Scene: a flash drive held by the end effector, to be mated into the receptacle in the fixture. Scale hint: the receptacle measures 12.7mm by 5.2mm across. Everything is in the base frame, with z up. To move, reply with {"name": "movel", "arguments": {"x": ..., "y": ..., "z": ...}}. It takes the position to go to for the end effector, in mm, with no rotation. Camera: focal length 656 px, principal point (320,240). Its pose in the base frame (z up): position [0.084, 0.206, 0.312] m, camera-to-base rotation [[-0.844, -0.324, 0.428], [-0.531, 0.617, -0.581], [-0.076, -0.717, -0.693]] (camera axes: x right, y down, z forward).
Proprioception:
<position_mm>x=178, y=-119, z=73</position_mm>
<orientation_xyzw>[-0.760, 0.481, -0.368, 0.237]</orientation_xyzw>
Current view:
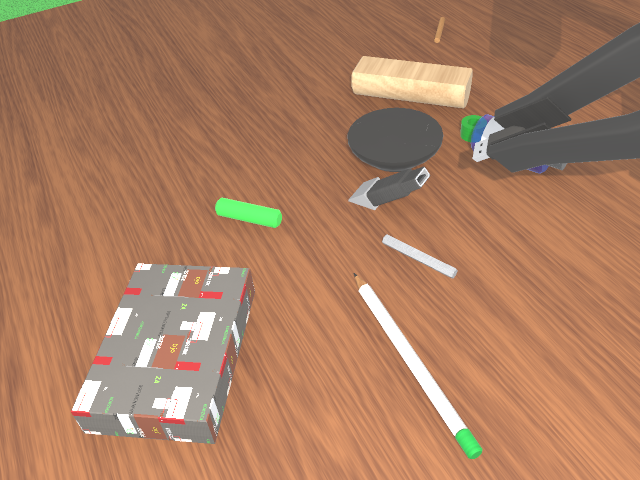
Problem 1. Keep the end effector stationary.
{"name": "movel", "arguments": {"x": 178, "y": -119, "z": 73}}
